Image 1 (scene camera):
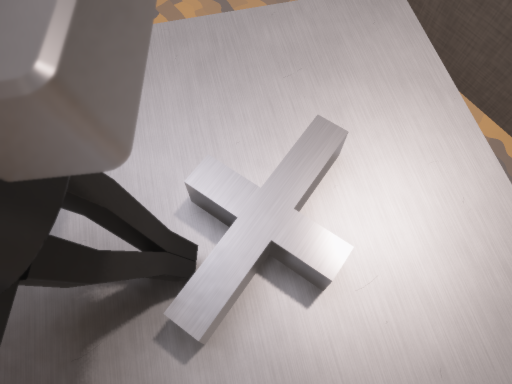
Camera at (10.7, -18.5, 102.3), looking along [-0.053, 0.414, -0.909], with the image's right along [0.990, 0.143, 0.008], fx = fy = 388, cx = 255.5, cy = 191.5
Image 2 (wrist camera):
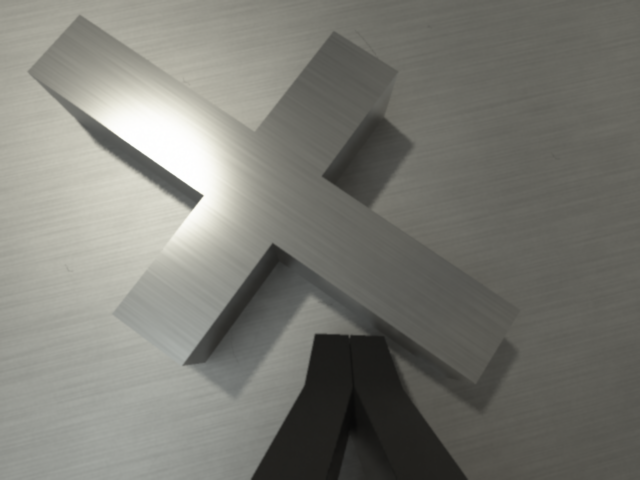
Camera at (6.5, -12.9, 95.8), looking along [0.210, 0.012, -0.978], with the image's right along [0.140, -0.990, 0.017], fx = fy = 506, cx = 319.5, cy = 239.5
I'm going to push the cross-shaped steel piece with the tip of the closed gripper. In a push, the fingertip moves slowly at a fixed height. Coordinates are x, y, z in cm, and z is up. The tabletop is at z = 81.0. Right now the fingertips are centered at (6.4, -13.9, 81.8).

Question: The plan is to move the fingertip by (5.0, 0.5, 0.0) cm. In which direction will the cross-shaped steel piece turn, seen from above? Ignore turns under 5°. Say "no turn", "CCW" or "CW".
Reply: CCW
